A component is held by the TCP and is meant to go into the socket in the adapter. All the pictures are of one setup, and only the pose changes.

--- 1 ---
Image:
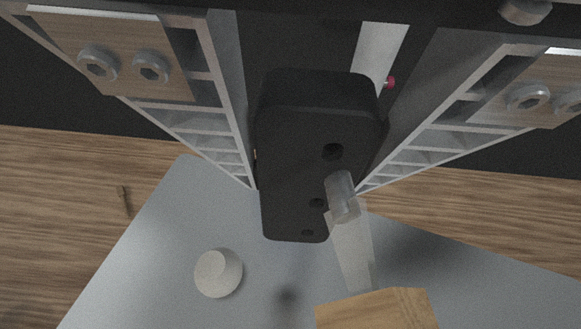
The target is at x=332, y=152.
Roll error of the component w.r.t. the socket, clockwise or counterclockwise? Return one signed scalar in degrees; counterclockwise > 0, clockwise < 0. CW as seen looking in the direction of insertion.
-33
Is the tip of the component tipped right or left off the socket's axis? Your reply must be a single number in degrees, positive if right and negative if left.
-8
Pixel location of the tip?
x=336, y=176
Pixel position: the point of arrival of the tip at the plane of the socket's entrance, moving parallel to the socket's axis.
x=334, y=149
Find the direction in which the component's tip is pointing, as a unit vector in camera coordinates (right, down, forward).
[-0.10, -0.81, 0.57]

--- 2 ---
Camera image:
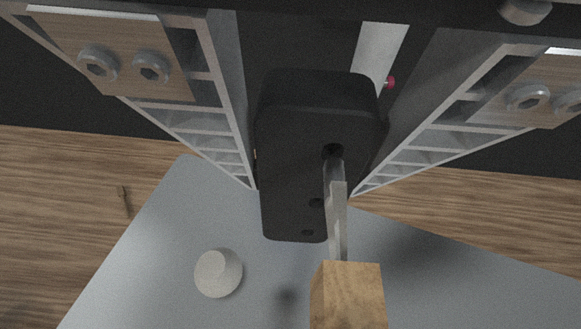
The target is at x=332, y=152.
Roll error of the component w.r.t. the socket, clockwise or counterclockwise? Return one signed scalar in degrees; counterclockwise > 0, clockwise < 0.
0
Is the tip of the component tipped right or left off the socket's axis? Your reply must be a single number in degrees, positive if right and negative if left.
0
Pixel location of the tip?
x=333, y=164
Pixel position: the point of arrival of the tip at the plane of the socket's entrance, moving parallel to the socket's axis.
x=332, y=152
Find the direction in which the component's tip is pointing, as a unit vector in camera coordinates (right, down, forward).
[0.05, -0.82, 0.58]

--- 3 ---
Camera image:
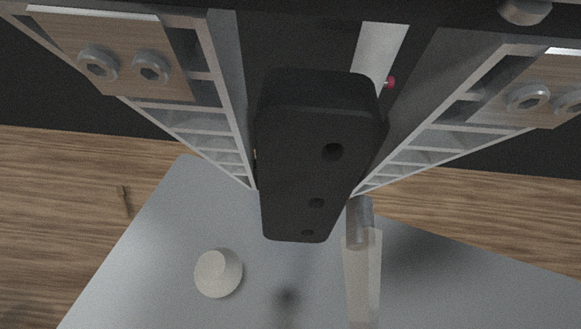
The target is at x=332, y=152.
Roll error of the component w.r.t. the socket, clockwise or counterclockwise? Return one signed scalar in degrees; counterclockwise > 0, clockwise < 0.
-22
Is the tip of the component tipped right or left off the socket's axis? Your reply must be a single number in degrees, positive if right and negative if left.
4
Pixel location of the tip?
x=359, y=200
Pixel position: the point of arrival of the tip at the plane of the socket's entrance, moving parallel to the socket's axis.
x=353, y=153
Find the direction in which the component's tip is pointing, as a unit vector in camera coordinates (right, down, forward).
[0.11, -0.84, 0.54]

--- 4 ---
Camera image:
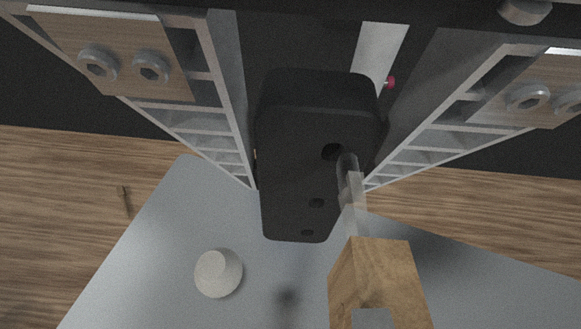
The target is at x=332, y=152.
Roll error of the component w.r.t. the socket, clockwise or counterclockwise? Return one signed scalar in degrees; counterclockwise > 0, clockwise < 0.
-2
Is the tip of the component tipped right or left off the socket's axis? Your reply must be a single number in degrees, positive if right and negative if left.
-2
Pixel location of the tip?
x=346, y=161
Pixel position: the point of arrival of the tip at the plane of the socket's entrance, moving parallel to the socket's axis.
x=345, y=153
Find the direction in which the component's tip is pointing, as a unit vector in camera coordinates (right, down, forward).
[0.04, -0.72, 0.69]

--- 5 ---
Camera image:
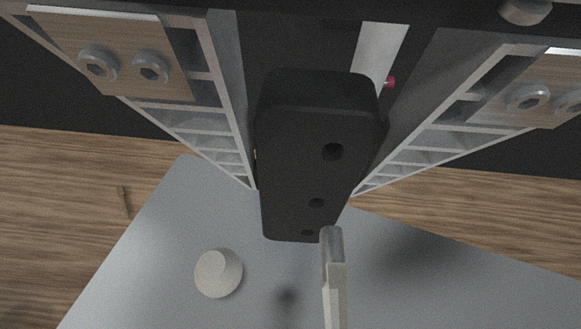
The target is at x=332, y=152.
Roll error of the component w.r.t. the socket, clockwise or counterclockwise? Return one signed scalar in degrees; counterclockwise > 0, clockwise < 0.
2
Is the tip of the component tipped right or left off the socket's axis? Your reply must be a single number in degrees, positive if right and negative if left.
0
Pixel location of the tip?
x=330, y=231
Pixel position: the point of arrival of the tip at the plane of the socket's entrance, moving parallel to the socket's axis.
x=327, y=152
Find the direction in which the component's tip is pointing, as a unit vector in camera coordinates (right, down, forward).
[0.04, -0.80, 0.60]

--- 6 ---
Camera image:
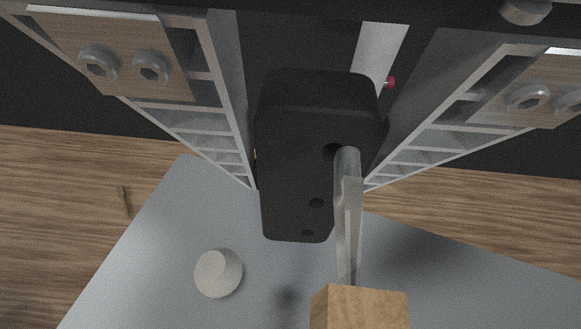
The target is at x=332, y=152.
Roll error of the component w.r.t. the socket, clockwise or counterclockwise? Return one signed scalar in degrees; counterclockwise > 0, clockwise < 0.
0
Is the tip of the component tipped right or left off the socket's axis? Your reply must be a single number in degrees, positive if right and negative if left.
4
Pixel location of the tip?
x=346, y=155
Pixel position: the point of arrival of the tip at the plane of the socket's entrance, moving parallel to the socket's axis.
x=343, y=123
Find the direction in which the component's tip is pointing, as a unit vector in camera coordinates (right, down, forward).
[0.11, -0.83, 0.55]

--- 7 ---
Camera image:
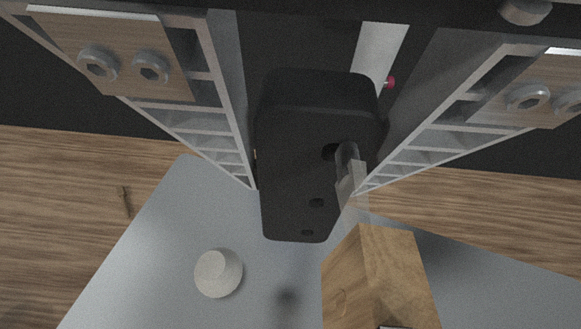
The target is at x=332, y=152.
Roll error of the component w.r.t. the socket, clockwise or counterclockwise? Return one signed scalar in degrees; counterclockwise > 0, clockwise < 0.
-10
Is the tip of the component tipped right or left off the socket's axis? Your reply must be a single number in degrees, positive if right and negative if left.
-2
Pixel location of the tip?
x=345, y=150
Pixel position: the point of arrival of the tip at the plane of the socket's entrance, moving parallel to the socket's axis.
x=345, y=147
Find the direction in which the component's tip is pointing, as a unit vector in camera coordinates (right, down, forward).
[0.04, -0.74, 0.67]

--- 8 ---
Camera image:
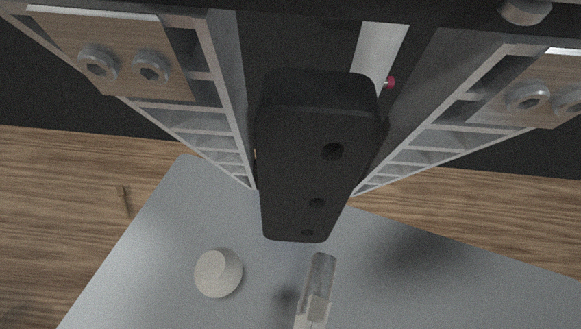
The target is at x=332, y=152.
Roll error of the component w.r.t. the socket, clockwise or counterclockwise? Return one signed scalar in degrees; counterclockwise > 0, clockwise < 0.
-9
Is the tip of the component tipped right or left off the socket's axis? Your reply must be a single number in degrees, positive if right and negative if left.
14
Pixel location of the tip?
x=323, y=258
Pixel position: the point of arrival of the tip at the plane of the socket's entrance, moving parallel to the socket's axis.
x=320, y=149
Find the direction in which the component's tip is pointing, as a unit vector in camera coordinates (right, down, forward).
[0.30, -0.76, 0.58]
